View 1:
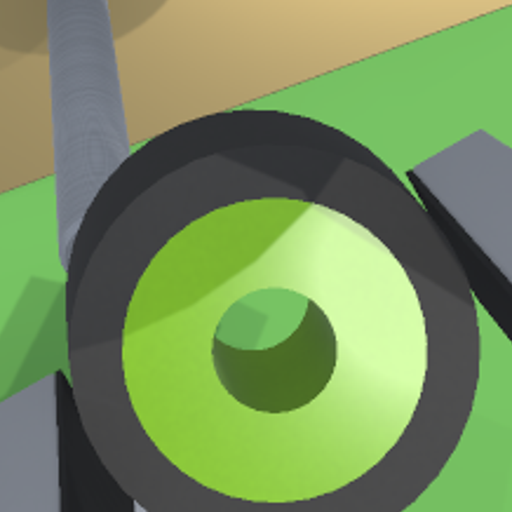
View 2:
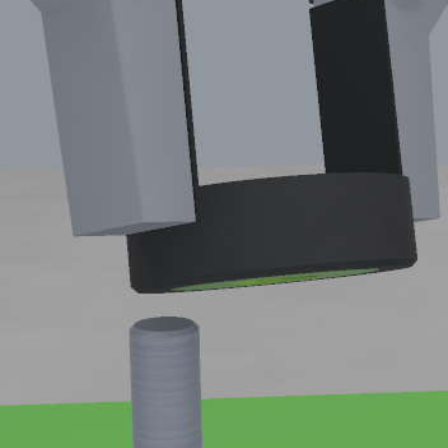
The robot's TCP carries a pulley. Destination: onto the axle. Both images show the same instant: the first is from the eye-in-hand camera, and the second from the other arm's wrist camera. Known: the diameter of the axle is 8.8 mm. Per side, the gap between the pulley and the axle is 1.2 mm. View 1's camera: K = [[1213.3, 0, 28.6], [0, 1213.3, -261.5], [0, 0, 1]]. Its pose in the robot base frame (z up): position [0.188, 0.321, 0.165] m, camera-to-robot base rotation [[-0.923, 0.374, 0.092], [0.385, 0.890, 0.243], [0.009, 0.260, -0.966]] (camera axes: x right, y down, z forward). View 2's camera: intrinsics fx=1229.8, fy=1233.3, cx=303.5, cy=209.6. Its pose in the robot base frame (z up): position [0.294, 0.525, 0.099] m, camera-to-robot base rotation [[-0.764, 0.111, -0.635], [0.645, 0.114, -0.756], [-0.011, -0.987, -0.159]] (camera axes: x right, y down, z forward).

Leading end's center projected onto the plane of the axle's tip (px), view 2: (276, 315)
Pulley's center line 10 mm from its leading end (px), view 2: (268, 201)
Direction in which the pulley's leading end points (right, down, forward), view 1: [0.00, 0.00, 1.00]

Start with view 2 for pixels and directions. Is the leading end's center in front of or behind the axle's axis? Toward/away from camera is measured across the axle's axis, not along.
Behind

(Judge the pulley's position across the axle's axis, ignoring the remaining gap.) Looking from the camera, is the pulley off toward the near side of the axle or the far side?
Far side
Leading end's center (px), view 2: (275, 280)
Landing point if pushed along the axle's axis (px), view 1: (243, 261)

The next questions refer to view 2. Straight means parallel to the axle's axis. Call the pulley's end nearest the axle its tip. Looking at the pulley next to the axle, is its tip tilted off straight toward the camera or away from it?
Its tip is tilted off toward the camera.

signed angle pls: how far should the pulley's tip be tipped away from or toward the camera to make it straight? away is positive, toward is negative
+14°
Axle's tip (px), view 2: (164, 323)
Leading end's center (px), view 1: (251, 293)
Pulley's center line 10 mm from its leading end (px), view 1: (272, 344)

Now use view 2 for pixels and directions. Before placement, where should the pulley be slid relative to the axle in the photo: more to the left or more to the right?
It should be slid more to the left.

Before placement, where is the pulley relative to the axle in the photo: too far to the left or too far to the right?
It's too far to the right.
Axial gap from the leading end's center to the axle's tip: 4.6 mm
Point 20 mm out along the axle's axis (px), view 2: (159, 164)
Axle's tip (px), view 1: (102, 254)
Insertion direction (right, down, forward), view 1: [-0.01, -0.26, 0.97]

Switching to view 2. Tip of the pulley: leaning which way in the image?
Right
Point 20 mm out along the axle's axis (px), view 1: (118, 412)
